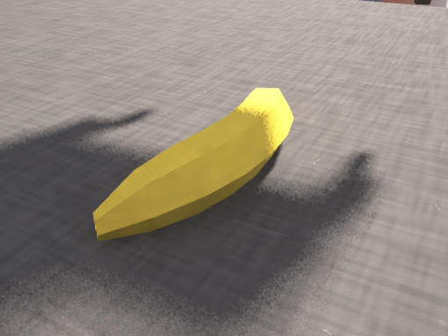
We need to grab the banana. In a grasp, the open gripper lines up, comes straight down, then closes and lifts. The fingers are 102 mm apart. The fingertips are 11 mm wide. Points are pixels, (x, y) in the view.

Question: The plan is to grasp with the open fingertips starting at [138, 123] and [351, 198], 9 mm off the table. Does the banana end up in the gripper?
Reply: Yes
